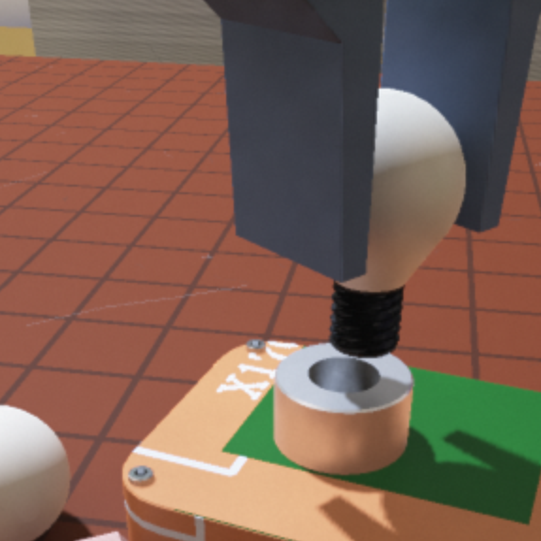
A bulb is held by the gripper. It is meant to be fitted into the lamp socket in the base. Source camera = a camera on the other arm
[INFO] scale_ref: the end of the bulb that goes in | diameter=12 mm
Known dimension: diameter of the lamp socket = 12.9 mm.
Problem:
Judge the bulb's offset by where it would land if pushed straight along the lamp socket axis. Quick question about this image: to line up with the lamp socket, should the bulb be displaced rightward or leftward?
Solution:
It should be displaced leftward.
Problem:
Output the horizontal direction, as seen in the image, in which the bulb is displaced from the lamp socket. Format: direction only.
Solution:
right
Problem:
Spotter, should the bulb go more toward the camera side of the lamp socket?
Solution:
No
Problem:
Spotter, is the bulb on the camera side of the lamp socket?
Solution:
Yes
